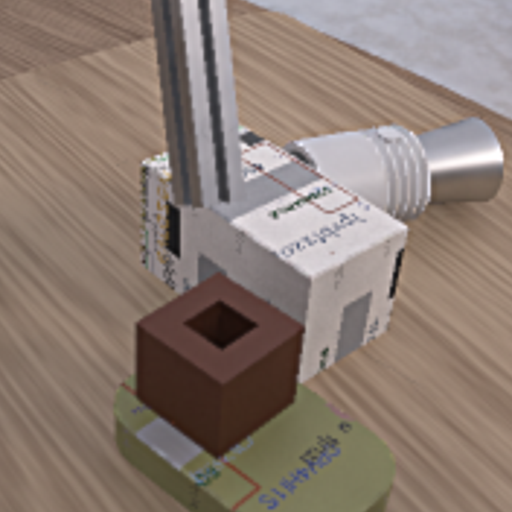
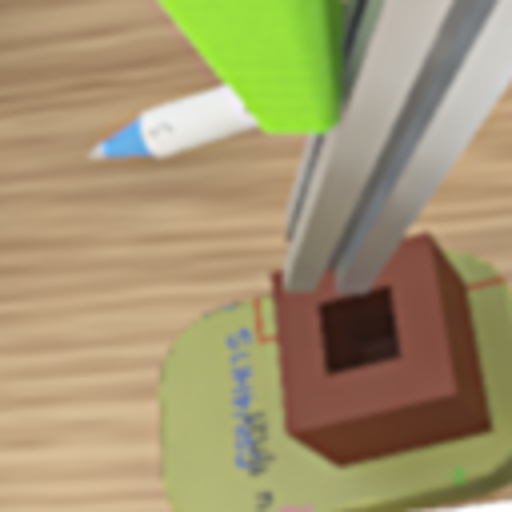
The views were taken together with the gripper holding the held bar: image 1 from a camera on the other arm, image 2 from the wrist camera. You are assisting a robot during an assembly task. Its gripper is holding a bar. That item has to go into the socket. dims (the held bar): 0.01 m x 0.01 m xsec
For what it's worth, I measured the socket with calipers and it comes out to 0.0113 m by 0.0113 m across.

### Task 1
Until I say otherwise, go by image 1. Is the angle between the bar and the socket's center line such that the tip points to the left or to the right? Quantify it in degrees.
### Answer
9° right
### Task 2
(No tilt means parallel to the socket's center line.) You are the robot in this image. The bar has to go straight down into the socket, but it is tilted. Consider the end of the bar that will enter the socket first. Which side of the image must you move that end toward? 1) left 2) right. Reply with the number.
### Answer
1
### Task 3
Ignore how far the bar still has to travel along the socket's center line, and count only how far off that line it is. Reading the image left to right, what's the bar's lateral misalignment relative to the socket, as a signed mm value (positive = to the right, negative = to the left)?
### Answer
-3.6 mm
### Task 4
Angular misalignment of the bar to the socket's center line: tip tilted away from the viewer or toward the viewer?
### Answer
toward
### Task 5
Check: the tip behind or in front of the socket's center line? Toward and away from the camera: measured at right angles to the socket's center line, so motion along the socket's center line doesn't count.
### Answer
behind
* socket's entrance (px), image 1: (220, 324)
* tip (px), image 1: (209, 202)
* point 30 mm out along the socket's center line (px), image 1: (228, 203)
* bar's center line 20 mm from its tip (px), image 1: (198, 99)
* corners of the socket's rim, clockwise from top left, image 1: (182, 323), (219, 299), (259, 325), (221, 350)
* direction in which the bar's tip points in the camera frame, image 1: [0.11, 0.94, 0.32]
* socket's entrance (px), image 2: (358, 330)
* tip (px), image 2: (325, 253)
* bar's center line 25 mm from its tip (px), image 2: (349, 200)
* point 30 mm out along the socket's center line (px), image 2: (279, 253)
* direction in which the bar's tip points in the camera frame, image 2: [-0.18, 0.32, 0.93]
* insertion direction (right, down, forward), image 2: [0.27, 0.46, 0.85]
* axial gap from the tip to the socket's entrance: 27.4 mm
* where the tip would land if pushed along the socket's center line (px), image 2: (392, 323)
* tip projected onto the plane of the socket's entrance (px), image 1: (204, 312)
